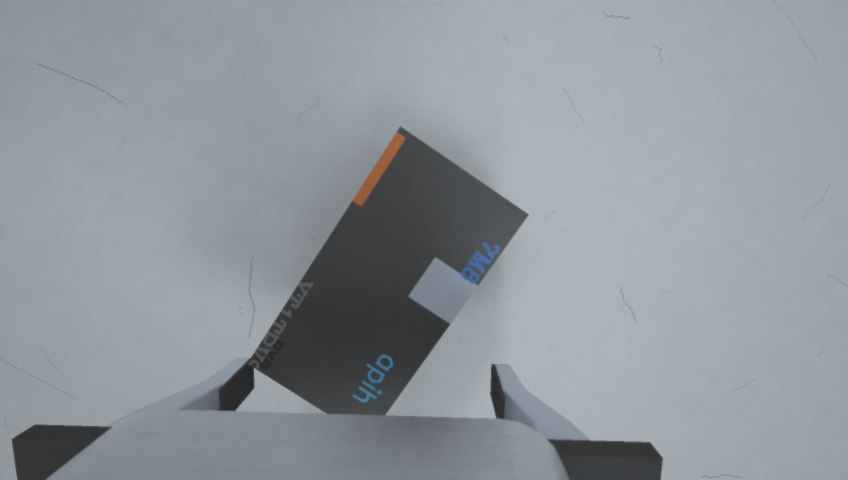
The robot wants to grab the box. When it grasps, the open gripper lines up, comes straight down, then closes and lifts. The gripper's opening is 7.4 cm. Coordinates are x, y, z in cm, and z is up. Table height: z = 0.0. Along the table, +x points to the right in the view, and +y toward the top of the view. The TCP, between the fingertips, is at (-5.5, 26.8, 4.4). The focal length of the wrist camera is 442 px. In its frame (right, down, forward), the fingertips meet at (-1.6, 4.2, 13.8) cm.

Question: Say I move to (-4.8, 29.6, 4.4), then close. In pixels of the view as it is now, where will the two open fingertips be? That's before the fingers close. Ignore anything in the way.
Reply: (269, 285) and (513, 290)

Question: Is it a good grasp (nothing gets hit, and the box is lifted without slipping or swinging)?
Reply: Yes.
